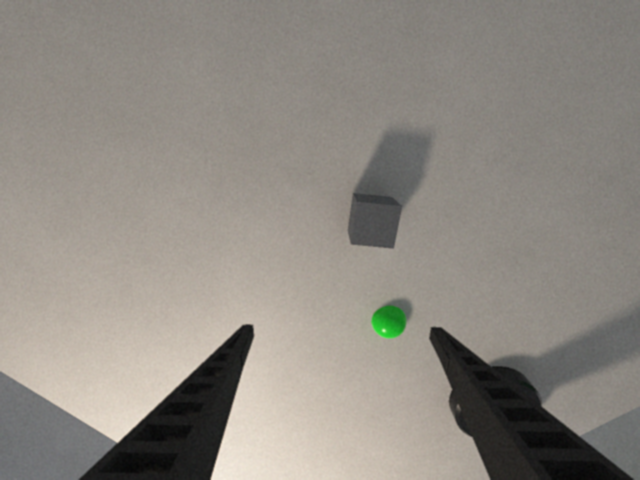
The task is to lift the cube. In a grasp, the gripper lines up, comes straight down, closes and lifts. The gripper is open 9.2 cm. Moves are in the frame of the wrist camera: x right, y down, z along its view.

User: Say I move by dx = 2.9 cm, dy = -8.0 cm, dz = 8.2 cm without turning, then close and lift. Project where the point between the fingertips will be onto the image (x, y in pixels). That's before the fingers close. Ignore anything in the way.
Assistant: (370, 199)

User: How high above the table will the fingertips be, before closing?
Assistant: 1.5 cm

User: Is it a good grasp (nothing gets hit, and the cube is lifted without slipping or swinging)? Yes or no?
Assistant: Yes

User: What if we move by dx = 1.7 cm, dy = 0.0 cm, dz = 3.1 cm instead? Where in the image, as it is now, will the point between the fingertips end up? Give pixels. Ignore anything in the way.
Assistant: (364, 316)

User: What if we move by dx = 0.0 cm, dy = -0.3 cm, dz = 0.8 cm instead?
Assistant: (340, 320)

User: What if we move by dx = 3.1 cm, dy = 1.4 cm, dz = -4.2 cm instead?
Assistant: (432, 402)

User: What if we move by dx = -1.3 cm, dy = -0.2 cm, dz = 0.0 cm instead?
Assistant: (316, 327)

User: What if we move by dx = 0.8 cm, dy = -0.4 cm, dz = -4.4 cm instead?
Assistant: (370, 356)

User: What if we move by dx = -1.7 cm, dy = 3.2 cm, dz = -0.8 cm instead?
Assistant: (308, 401)

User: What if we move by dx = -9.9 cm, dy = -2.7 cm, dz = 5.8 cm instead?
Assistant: (198, 268)

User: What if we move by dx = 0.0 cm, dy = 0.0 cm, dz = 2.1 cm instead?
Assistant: (338, 320)
